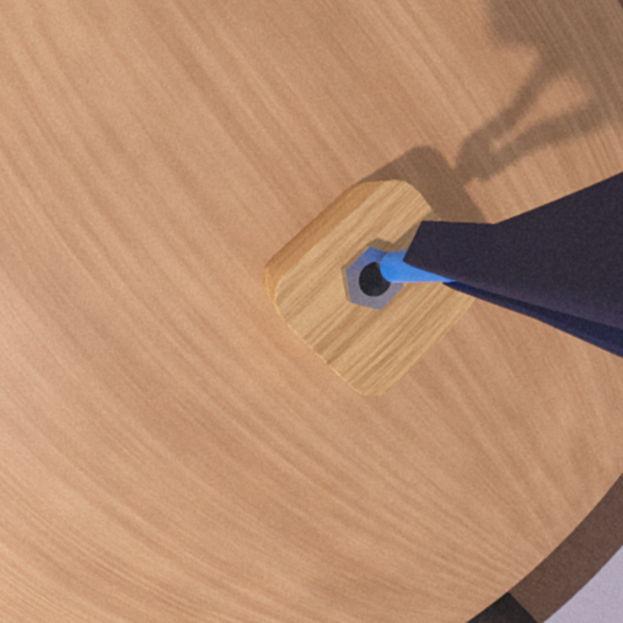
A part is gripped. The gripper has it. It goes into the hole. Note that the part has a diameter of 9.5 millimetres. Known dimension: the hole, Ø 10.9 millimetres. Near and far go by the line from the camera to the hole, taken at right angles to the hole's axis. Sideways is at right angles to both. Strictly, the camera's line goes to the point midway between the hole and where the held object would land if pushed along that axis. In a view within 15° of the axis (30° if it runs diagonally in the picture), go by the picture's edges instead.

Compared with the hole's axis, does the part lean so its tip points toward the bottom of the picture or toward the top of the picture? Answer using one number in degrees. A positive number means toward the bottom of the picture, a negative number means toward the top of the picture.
11
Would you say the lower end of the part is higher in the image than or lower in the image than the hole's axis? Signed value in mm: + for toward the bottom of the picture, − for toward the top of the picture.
-5.6
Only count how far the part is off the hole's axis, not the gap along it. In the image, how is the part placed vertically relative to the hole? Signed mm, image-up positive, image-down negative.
+5.6 mm
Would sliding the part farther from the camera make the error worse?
Yes
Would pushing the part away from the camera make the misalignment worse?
Yes
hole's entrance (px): (375, 279)
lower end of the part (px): (394, 266)
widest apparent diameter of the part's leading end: 31 px
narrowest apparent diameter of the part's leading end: 27 px
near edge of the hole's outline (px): (360, 273)
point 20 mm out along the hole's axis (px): (406, 293)
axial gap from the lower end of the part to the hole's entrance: 1.1 mm
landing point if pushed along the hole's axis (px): (392, 266)
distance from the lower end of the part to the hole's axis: 6.7 mm
